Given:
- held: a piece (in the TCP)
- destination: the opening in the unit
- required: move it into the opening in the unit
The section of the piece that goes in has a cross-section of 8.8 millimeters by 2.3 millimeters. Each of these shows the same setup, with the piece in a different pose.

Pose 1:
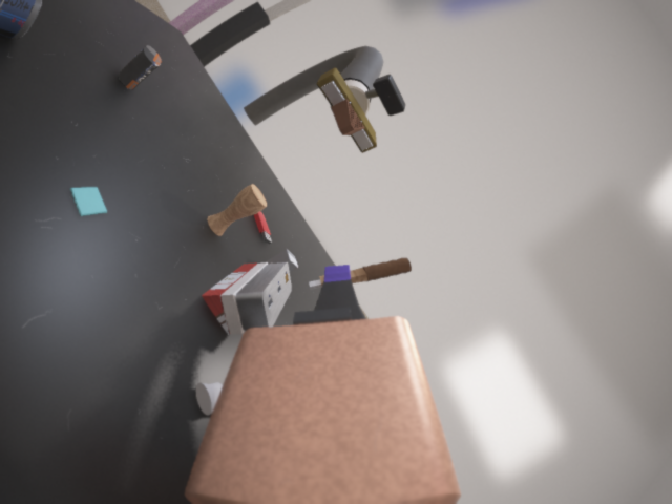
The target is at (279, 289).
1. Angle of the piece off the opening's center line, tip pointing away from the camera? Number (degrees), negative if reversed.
-6
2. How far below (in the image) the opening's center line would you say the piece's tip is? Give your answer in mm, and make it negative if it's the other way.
-0.6
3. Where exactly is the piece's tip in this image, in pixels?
(309, 285)
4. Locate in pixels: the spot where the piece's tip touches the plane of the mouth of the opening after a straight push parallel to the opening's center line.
(278, 288)

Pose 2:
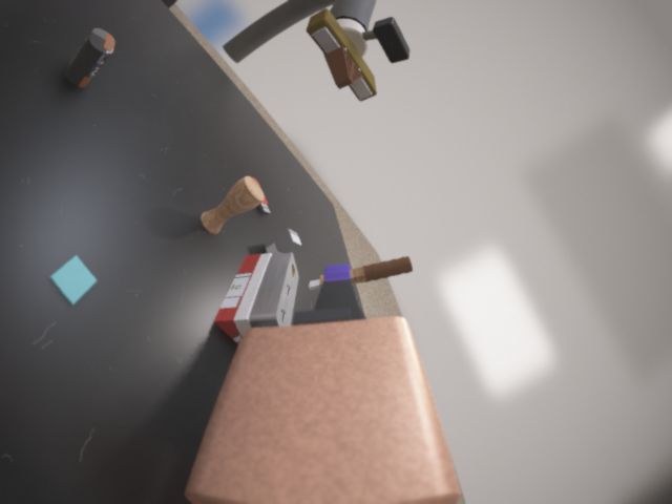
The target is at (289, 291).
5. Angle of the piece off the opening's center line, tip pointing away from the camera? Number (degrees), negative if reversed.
3
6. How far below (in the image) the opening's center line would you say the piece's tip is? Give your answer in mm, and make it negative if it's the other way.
-2.3
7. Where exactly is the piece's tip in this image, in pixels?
(309, 285)
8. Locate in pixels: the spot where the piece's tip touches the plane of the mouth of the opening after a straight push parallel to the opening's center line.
(289, 288)

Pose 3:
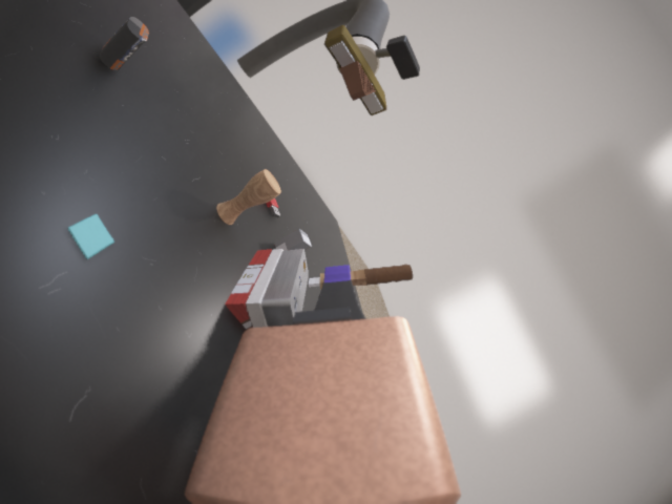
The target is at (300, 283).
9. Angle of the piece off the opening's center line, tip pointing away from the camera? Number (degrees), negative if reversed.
0
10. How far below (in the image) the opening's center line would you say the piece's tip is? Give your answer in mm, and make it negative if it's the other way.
0.0
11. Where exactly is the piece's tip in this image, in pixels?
(309, 282)
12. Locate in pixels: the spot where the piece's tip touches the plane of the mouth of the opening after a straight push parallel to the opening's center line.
(300, 283)

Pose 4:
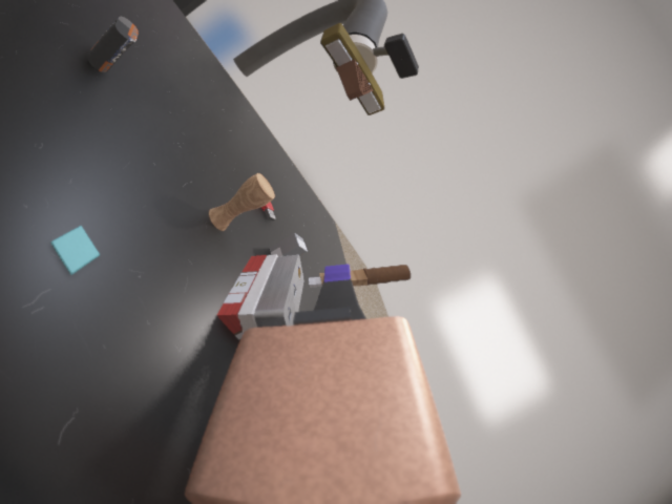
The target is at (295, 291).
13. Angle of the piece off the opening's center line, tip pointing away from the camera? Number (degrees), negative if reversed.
-10
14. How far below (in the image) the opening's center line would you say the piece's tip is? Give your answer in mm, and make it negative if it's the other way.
-5.4
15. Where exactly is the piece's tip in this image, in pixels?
(309, 282)
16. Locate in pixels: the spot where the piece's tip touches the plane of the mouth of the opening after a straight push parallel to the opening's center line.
(295, 284)

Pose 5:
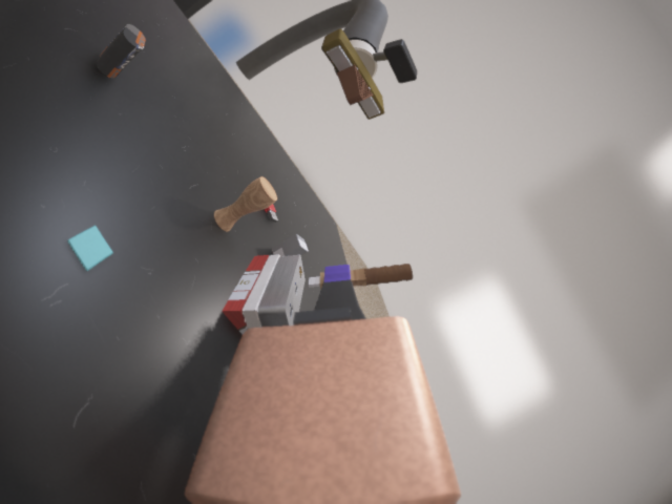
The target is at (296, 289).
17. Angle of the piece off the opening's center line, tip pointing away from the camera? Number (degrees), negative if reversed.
0
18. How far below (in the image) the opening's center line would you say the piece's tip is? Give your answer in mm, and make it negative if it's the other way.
-4.5
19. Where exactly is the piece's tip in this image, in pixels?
(309, 282)
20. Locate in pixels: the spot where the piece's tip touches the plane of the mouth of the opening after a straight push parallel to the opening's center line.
(295, 283)

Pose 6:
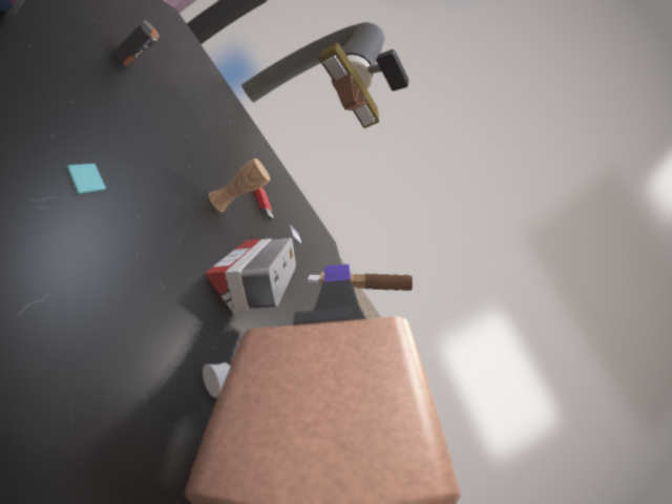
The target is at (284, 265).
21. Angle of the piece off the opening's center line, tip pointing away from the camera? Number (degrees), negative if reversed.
3
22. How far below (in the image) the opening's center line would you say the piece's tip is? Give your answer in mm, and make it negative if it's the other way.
11.3
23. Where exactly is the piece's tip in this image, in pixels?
(308, 278)
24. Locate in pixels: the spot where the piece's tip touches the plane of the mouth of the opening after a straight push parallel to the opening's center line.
(287, 280)

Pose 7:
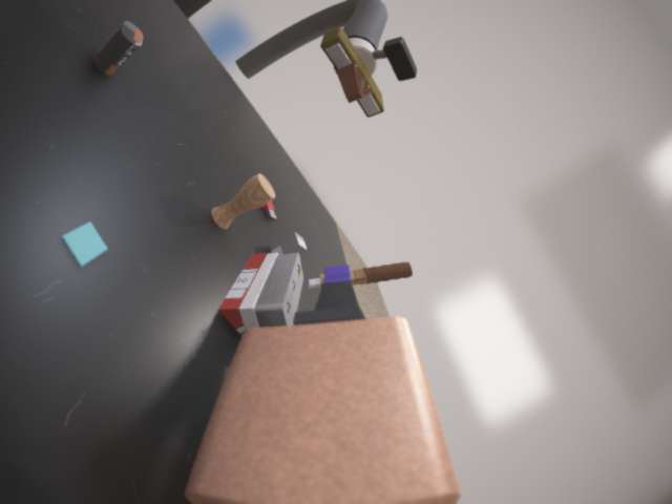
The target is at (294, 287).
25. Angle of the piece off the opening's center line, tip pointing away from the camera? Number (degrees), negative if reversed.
-4
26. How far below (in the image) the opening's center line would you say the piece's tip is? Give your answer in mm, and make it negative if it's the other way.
-2.0
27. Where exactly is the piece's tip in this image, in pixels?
(309, 283)
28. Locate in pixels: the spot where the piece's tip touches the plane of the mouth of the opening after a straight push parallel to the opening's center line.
(294, 285)
